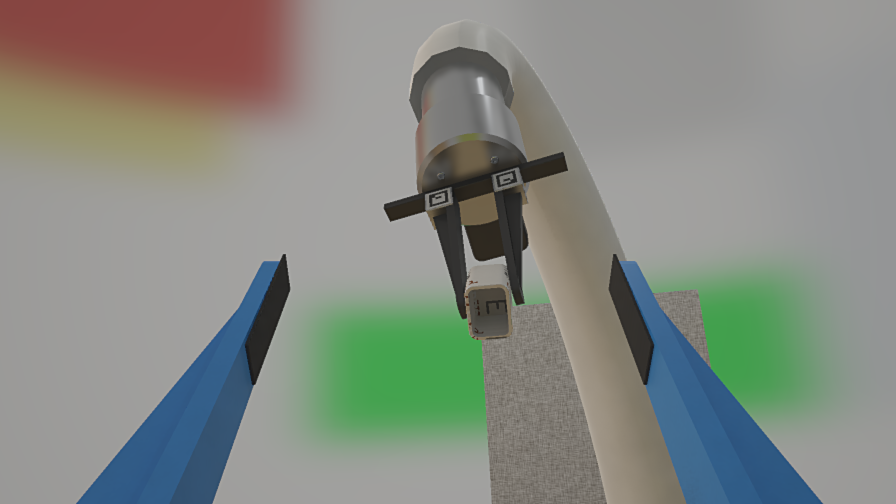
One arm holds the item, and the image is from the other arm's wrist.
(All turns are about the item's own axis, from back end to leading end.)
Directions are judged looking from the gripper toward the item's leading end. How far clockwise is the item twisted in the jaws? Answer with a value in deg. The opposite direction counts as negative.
-11
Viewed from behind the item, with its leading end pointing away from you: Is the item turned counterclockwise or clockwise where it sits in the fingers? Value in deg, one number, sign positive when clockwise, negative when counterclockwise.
-11
